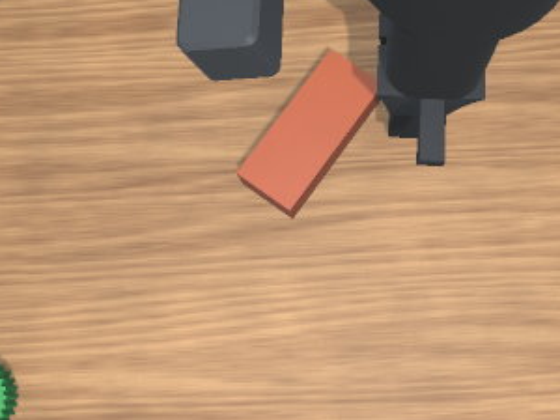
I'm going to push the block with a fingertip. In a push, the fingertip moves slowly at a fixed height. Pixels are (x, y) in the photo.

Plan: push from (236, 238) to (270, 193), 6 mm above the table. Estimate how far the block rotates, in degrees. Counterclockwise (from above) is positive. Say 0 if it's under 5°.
0
